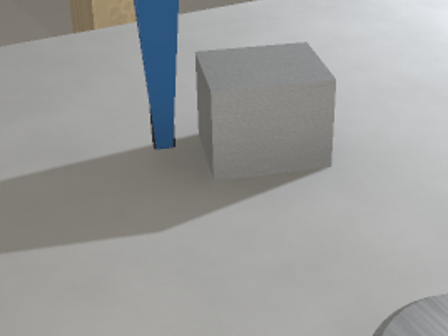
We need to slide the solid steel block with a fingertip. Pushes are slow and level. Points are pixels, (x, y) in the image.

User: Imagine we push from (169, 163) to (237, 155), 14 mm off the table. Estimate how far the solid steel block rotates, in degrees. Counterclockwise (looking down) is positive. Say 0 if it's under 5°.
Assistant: 11
